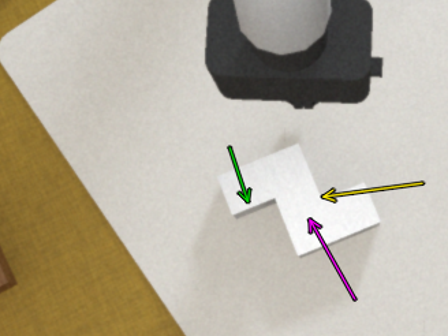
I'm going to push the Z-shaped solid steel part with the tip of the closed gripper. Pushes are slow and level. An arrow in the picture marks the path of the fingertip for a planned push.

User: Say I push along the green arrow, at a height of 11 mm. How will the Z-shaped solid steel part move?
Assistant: It slides, and turns counterclockwise by about 20° (seen from above).
